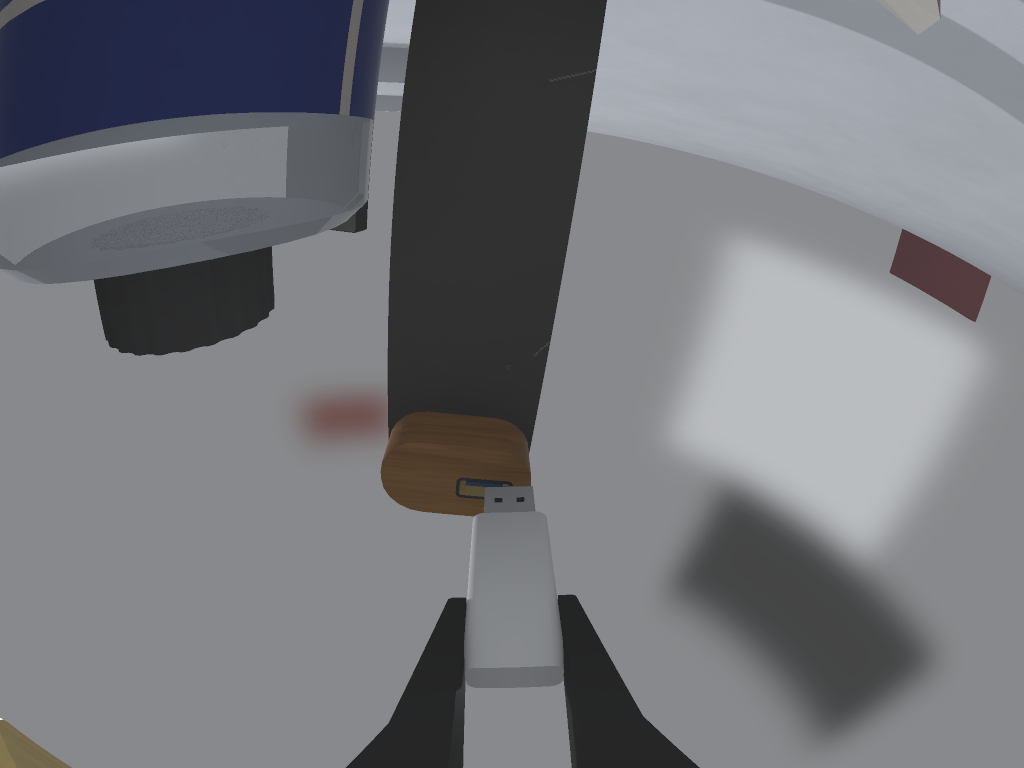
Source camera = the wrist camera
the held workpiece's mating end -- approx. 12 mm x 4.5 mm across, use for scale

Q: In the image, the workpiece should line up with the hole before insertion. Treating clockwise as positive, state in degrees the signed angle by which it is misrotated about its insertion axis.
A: -8°
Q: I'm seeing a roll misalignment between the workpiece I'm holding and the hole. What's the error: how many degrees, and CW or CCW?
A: 8° CCW
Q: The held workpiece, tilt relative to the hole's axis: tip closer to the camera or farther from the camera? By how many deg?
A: 7° farther
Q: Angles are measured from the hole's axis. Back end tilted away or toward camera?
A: toward
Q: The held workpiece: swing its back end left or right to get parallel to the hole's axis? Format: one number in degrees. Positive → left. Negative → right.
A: -1
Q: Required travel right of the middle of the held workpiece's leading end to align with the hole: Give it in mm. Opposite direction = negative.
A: -6.4
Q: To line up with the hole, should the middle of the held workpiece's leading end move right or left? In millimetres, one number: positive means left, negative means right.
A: +6.4
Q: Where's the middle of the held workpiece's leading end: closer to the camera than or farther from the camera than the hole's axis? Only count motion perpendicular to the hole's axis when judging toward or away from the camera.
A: closer
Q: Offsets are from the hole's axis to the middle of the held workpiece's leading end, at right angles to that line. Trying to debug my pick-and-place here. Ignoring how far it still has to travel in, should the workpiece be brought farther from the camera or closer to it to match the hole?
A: Farther
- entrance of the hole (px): (484, 489)
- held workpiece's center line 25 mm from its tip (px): (511, 563)
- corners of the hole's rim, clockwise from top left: (460, 480), (509, 484), (507, 498), (458, 494)
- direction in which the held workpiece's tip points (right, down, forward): [-0.02, -0.39, 0.92]
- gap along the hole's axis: 2.5 mm
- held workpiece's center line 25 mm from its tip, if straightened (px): (512, 572)
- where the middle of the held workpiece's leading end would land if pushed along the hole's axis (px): (508, 486)
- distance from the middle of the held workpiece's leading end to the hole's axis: 6.5 mm
